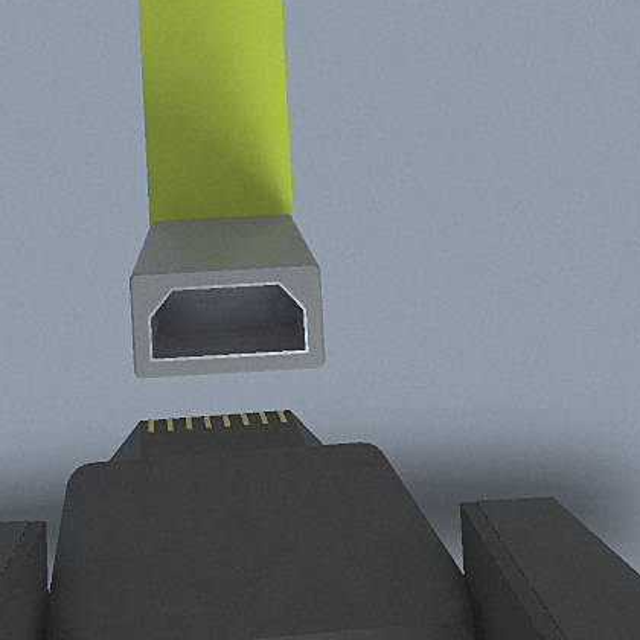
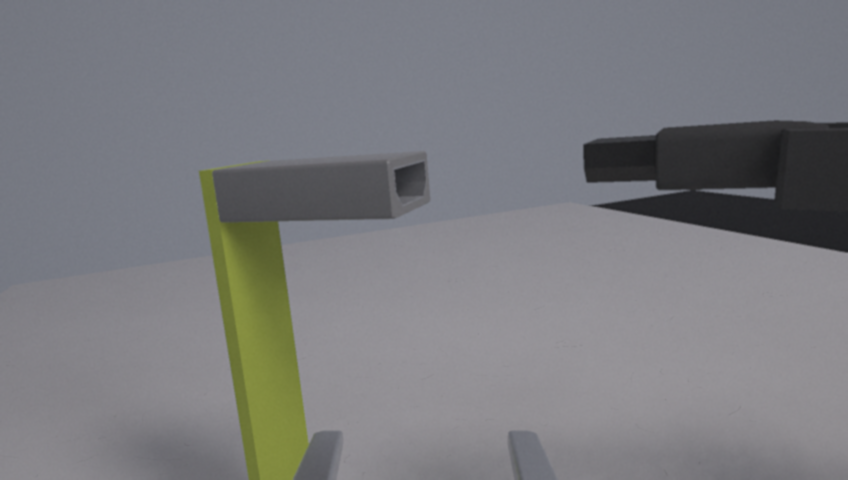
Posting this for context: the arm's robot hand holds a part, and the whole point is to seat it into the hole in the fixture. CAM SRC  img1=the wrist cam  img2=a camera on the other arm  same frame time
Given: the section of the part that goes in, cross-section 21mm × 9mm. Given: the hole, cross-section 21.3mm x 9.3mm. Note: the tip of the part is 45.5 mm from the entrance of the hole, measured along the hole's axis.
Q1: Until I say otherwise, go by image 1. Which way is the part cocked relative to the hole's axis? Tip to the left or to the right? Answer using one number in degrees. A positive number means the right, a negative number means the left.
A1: -4
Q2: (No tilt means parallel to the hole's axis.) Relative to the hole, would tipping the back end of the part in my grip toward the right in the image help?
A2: No
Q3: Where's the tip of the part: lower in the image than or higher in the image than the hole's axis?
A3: Lower
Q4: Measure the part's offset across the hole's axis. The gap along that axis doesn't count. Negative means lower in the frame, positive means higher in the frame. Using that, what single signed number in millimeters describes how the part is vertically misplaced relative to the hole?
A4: -3.3 mm
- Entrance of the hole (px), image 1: [227, 320]
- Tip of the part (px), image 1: [217, 460]
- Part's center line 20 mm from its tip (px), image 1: [236, 548]
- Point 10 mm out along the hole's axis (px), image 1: [228, 338]
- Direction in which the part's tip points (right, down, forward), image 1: [-0.09, 0.02, 1.00]
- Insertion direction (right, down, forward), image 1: [-0.02, 0.02, 1.00]
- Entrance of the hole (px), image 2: [411, 182]
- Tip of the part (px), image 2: [590, 160]
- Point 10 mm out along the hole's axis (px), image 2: [447, 181]
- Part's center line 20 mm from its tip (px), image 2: [683, 155]
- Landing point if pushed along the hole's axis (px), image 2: [413, 169]
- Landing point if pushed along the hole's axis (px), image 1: [215, 345]
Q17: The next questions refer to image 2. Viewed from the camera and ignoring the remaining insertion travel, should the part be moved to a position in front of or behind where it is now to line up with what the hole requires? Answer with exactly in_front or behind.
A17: in_front
